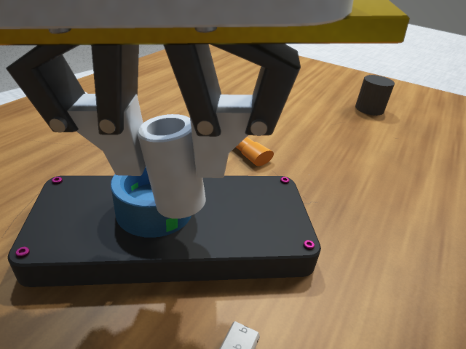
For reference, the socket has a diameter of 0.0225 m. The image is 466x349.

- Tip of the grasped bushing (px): (181, 201)
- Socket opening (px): (152, 180)
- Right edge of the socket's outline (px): (180, 179)
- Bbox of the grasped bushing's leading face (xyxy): [156, 186, 205, 218]
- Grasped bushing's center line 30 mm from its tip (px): (166, 129)
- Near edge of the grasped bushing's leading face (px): (182, 218)
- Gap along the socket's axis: 1.5 mm
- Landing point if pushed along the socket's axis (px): (181, 204)
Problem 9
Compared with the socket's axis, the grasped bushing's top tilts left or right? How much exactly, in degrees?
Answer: Left, 8.2°
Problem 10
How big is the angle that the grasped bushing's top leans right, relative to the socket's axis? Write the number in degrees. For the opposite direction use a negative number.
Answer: -8.2
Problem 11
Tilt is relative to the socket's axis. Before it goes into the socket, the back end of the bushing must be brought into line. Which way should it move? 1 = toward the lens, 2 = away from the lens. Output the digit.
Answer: 1
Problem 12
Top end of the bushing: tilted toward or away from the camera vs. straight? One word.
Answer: away
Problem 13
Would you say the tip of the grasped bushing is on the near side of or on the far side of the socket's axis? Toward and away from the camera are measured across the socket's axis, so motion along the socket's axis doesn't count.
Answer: Near side
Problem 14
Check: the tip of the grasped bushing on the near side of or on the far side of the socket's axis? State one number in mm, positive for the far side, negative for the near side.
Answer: -16.1
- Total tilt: 8.5°
